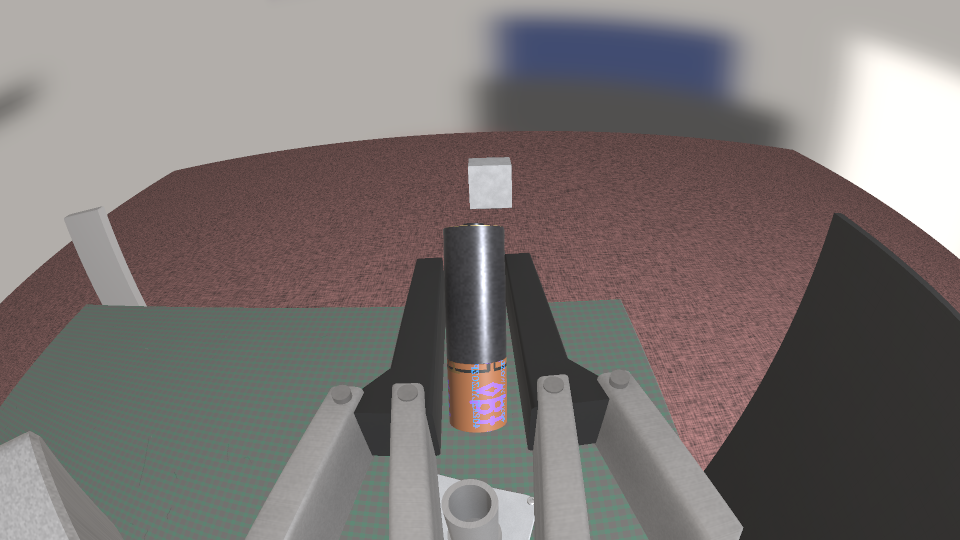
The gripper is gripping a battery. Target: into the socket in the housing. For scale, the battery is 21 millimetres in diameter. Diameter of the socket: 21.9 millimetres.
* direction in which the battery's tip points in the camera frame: [0.02, 1.00, 0.03]
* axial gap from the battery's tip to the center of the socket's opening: 72.9 mm
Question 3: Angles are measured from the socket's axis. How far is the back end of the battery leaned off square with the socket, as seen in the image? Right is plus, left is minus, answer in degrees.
3°
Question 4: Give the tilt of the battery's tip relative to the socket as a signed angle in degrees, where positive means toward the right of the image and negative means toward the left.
-3°
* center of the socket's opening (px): [469, 503]
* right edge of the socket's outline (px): [491, 500]
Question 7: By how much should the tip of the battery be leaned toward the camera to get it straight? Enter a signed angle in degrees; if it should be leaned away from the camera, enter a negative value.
-30°
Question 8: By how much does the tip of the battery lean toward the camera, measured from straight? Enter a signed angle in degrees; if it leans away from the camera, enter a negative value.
30°
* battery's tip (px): [478, 421]
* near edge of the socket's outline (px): [471, 521]
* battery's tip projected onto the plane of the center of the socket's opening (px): [484, 502]
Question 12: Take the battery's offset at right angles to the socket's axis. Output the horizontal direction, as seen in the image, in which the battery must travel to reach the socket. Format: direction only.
left
